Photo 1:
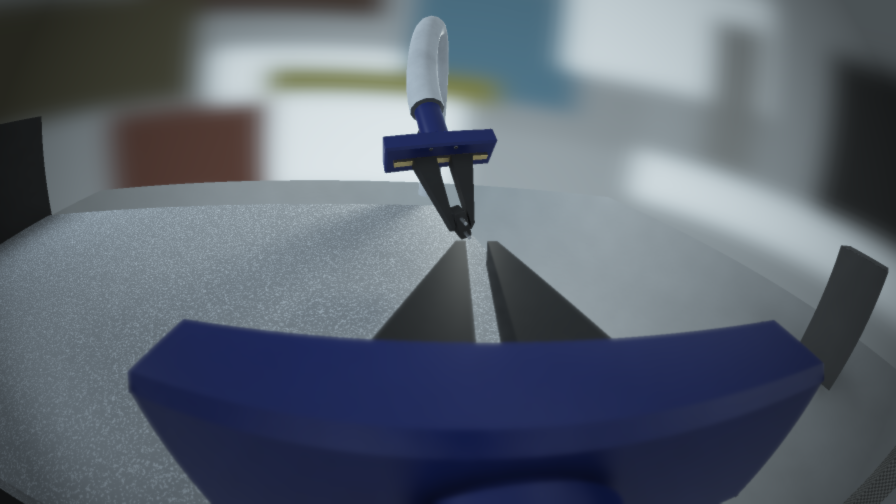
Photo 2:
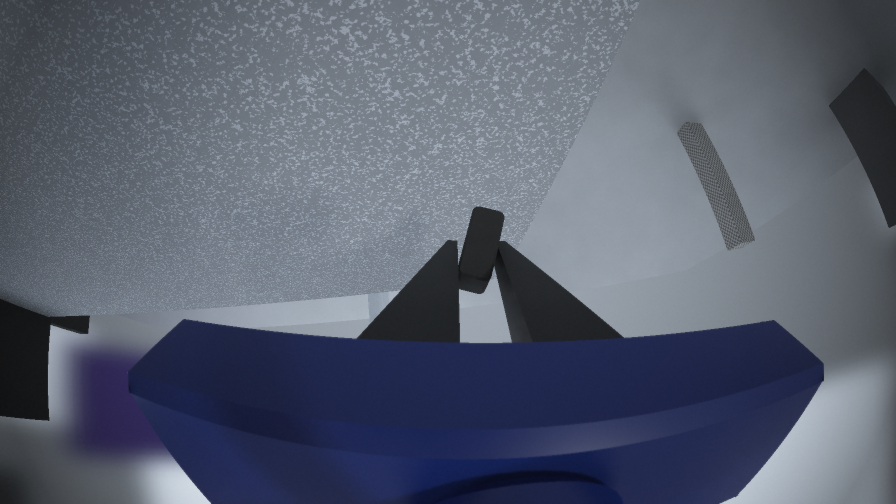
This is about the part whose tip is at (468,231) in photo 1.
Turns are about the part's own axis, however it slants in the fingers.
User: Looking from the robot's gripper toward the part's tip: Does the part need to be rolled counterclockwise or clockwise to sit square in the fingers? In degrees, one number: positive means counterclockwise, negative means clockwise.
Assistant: 14
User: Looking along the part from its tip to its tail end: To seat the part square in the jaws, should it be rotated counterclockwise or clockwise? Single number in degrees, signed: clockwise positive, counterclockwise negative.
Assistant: 14
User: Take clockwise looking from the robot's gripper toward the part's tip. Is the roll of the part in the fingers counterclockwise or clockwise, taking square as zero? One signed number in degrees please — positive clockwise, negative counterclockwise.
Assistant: 14
